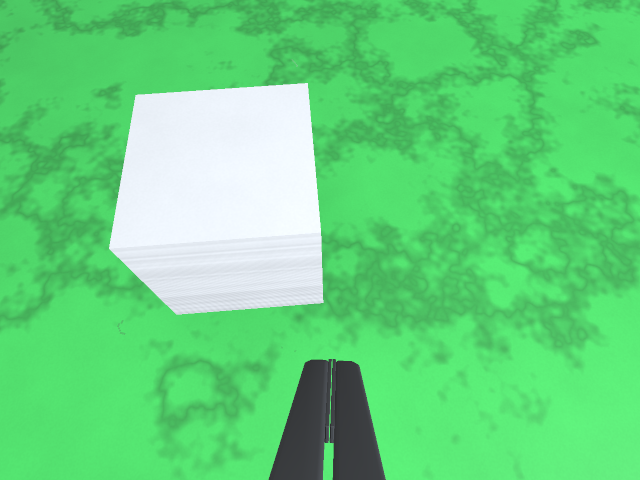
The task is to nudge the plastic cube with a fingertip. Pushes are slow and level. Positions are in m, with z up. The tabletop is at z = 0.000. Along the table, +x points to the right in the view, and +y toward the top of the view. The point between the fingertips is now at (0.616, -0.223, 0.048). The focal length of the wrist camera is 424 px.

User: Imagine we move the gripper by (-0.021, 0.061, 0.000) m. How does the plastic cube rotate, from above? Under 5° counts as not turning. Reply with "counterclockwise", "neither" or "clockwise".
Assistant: counterclockwise

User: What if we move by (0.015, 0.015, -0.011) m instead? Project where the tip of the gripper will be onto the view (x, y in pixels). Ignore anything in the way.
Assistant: (380, 322)

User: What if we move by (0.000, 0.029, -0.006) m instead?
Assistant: (330, 275)

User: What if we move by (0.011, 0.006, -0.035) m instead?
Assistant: (363, 369)

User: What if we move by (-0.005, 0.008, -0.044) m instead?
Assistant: (318, 367)

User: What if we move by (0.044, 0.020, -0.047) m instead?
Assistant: (444, 337)
